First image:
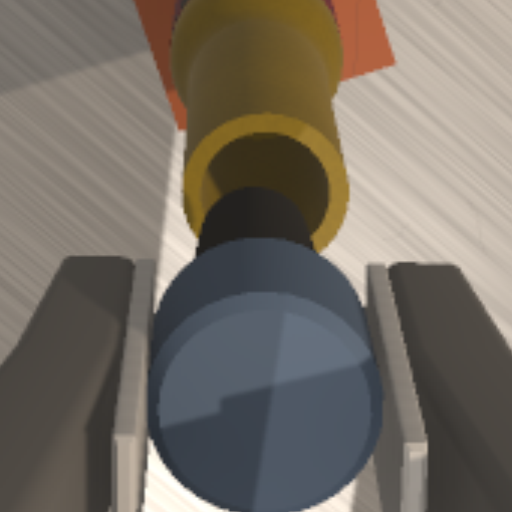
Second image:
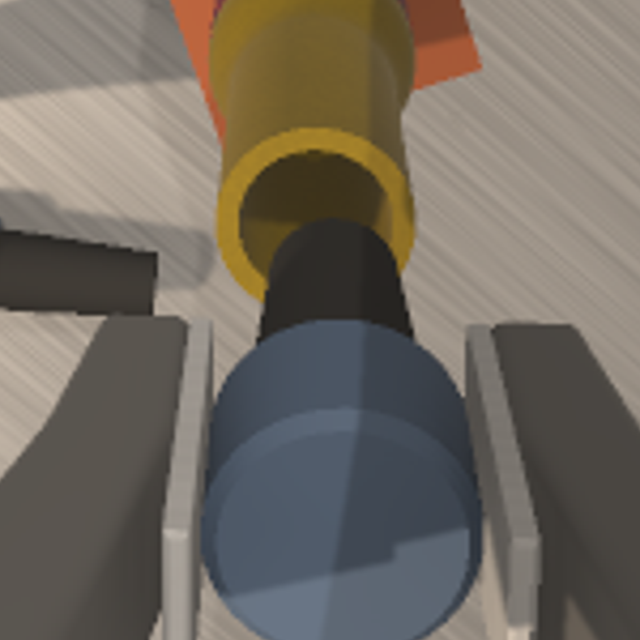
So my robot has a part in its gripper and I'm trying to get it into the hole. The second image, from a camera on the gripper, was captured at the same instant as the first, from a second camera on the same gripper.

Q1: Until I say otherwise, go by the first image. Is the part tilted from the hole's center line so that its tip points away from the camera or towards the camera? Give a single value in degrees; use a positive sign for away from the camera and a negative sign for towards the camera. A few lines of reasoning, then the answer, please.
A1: If it were straight, the part would be seen about 21° from end-on
It's seen about 18° from end-on
Its tail end leans 21 - 18 = 3° towards the camera, so its tip points away from the camera
So: +3

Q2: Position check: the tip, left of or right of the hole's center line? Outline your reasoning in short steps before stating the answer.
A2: Tip at [254, 239], hole at [265, 193]
Gap along the axis ≈ 12.8 mm
Pushed straight in, it lands at [252, 193]
Its miss has a component of 13.1 px left
Scale that way ≈ 9.97 px/mm
Offset = 13.1 / 9.97 = 1.3 mm
So: Left

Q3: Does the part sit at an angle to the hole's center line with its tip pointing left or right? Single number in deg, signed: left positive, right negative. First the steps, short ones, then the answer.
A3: Tip at [254, 239]
30 mm back along its center line: [261, 360]
If it were straight, that would be at [260, 378]
The difference has a component of 2.4 px right
At about 13.05 px/mm, that's 2.4 / 13.05 = 0.2 mm
Its tail end leans asin(0.2 / 30) = 0° that way
So: 0
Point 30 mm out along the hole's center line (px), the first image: [272, 312]
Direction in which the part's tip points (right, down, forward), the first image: [0.04, -0.18, 0.98]
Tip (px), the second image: [333, 279]
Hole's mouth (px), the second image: [315, 224]
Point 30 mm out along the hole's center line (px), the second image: [319, 366]
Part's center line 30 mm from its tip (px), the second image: [339, 467]
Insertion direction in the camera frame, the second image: [0.04, -0.24, 0.97]
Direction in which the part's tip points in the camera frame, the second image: [0.04, -0.29, 0.96]
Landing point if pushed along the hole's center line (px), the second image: [331, 224]

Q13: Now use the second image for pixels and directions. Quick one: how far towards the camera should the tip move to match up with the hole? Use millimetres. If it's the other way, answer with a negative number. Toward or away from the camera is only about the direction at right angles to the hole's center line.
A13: +0.1
